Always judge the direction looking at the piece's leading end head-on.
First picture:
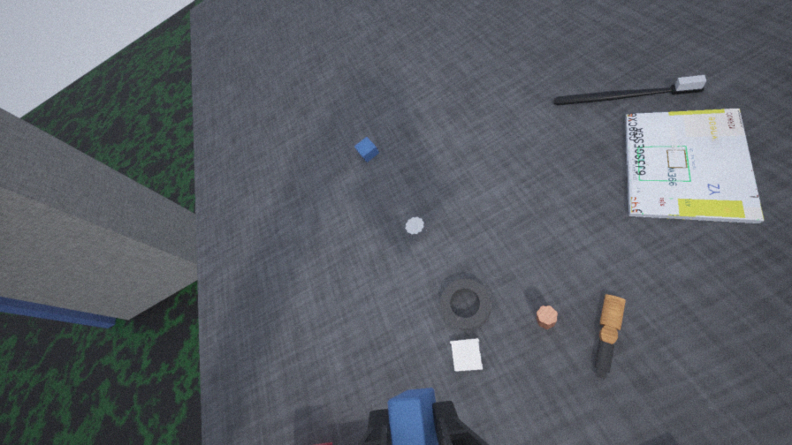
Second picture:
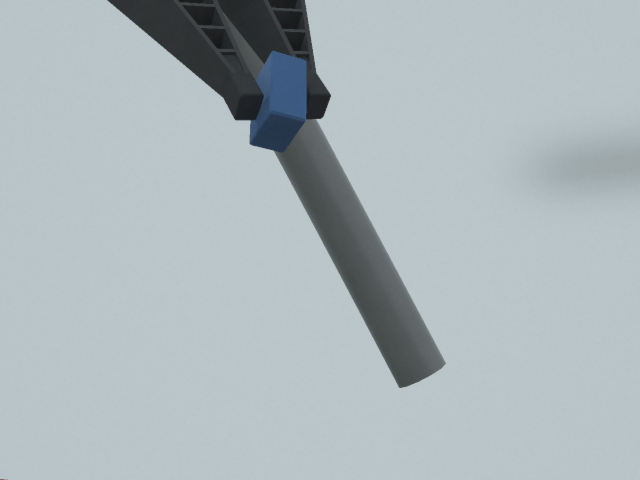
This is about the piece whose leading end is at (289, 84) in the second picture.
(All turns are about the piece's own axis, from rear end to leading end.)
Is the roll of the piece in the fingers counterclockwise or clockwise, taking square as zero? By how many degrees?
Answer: 17 deg clockwise

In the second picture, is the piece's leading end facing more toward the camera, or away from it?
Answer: toward
